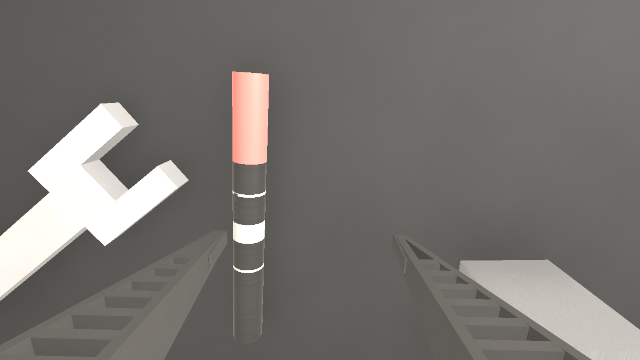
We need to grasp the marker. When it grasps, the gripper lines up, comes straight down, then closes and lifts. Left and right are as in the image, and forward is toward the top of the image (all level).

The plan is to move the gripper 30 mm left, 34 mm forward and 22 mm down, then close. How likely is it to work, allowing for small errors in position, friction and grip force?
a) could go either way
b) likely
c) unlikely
b

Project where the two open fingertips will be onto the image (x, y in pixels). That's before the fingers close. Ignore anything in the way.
(173, 151) and (325, 154)

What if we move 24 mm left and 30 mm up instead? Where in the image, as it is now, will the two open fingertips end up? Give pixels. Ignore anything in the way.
(135, 273) and (341, 278)

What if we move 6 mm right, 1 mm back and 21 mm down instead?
(250, 219) and (395, 223)

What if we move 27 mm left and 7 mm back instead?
(167, 249) and (330, 253)

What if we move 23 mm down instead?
(240, 217) and (383, 220)

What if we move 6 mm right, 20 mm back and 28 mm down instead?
(256, 248) and (390, 251)
